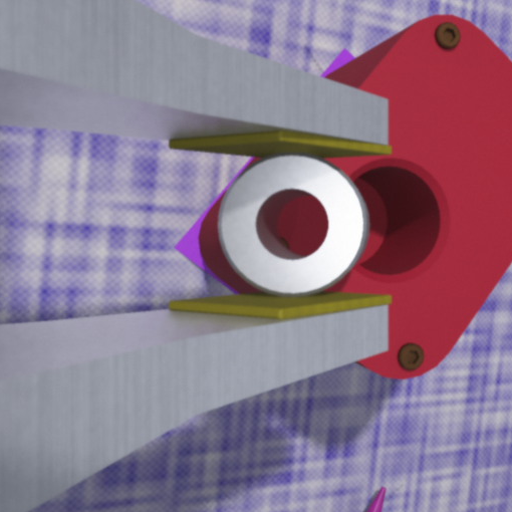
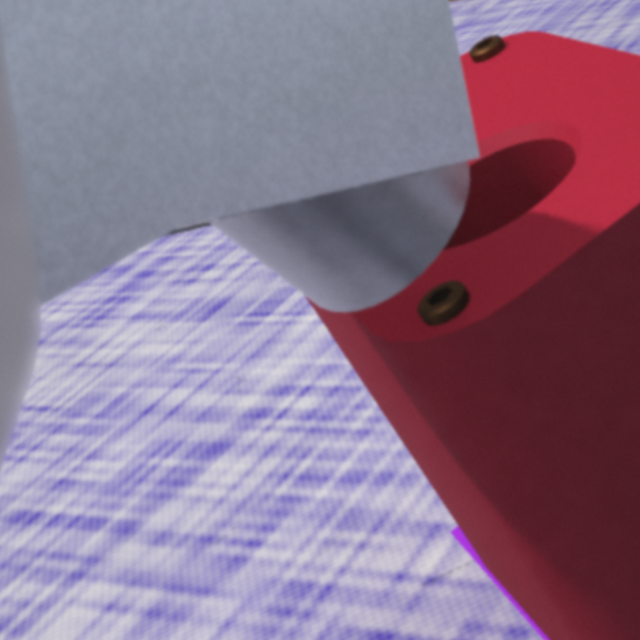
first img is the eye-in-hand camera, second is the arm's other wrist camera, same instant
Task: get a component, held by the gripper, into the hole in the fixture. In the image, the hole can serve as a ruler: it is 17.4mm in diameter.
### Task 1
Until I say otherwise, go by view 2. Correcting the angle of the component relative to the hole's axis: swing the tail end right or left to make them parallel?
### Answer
Right

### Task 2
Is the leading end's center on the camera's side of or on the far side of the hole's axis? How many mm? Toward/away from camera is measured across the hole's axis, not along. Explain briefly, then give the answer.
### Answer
View 2: leading end at (382, 217), hole at (485, 183)
View 1: leading end at (308, 225), hole at (393, 220)
Let g be the gap along the axis, d the offset away from view 2's camera, and s the offset to the right in view 2
s ≈ -9.2 mm
In view 2 it looks 1.8 mm out along the axis: 0.92 g + 0.4 d + 0.02 s = 1.8
In view 1 it looks 0.6 mm across the axis (down is positive): -0.62 d + 0.79 s = 0.6
Solving: g = 7.7 mm, d = -12.7 mm
Answer: 12.7 mm to the camera's side

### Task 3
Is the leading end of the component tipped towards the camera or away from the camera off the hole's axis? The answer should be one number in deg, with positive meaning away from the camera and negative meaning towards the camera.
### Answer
+16

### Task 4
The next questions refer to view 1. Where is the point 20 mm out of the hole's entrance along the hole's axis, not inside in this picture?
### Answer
(445, 219)

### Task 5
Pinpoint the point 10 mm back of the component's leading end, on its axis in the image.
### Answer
(300, 225)

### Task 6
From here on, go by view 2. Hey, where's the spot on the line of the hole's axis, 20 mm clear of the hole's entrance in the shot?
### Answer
(381, 1)

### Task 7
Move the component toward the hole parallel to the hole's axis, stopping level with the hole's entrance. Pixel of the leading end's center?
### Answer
(427, 290)

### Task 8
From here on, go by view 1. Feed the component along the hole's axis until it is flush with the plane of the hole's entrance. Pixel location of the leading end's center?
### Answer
(294, 225)

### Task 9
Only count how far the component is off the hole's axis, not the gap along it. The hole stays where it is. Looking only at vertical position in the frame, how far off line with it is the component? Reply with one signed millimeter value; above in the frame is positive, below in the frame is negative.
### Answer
-0.7 mm
